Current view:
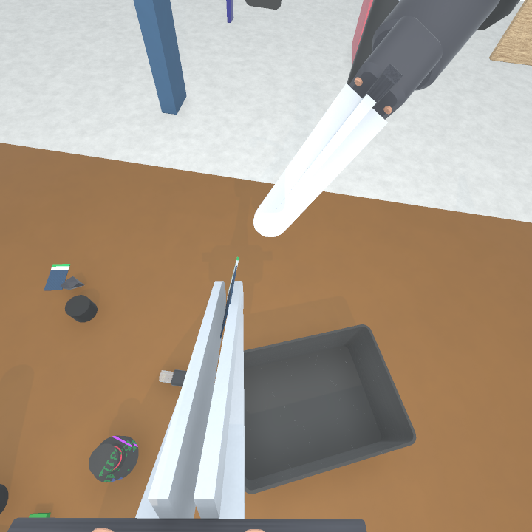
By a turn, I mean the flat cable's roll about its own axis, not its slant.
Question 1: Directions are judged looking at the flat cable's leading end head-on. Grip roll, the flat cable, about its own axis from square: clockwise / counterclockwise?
Counterclockwise
